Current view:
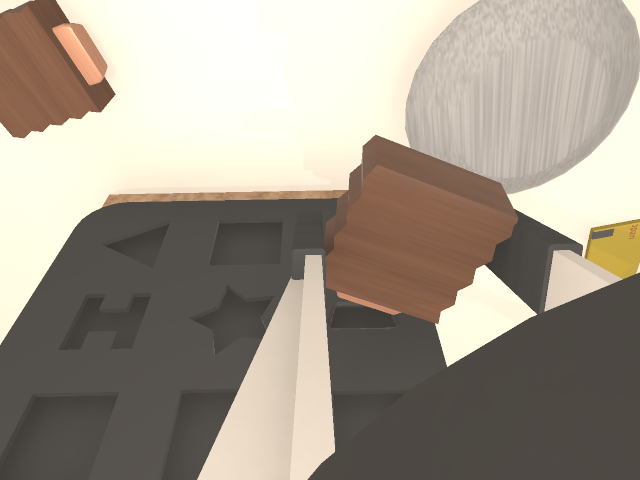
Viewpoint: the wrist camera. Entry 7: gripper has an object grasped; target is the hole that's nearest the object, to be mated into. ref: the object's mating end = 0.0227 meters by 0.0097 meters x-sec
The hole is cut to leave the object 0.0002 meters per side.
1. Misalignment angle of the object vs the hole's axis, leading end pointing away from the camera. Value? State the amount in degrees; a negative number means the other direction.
-5

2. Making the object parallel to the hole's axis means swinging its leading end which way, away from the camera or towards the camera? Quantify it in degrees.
away, 5 degrees

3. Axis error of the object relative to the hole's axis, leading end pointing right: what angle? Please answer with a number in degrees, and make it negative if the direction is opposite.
-20

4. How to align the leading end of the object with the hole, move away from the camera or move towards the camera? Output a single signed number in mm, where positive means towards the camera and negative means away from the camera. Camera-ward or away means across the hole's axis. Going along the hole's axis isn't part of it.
-3

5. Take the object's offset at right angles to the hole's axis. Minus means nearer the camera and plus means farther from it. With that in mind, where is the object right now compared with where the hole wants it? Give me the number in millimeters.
-3 mm

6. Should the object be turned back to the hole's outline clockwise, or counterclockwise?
counterclockwise

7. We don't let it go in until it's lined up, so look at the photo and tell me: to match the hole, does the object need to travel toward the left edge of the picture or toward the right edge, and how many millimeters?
Toward the left edge, 1 mm

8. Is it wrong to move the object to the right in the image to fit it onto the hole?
Yes
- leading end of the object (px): [366, 296]
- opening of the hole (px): [362, 314]
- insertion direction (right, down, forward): [0.01, 0.76, 0.65]
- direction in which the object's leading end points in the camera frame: [-0.34, 0.73, 0.60]
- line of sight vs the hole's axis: 39 degrees
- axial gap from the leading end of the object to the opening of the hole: 13 mm
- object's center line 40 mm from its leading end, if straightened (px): [376, 196]
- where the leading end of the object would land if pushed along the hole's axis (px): [364, 321]
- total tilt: 21 degrees
